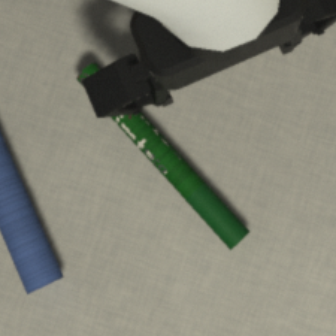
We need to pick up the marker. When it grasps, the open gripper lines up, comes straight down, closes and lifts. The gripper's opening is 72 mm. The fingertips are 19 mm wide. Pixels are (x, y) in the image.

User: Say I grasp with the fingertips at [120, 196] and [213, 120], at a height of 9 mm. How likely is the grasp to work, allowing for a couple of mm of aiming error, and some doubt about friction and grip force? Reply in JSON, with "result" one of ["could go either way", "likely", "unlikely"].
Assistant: {"result": "could go either way"}
